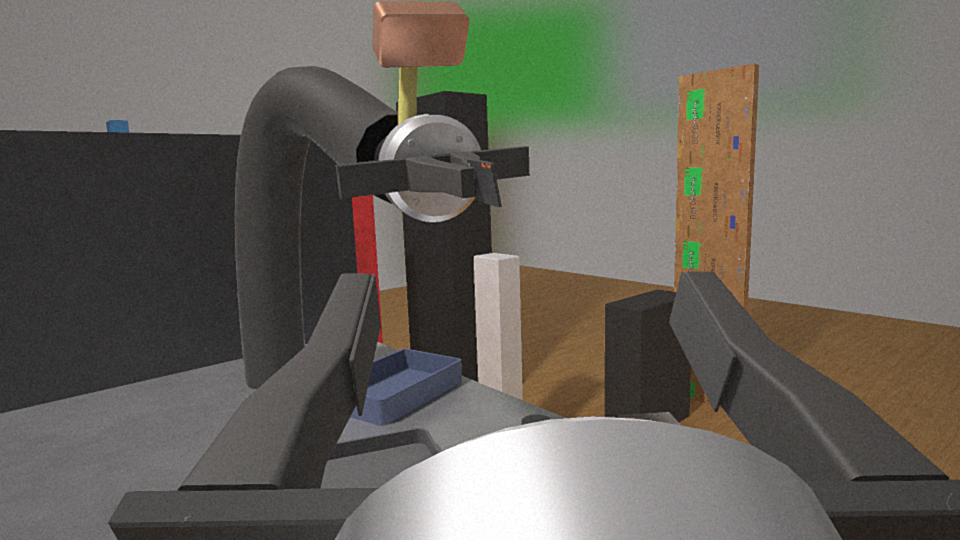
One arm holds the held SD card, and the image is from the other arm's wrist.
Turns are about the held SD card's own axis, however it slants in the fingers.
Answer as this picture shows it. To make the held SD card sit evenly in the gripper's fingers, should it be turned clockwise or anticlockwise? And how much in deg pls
clockwise, 8.9°

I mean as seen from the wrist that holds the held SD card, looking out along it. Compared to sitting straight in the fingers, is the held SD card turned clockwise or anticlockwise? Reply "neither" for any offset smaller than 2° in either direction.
clockwise

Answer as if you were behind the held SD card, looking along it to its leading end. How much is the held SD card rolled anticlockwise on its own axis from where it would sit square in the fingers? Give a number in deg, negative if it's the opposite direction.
-8.9

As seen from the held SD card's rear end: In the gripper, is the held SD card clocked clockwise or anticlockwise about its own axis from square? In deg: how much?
clockwise, 8.9°
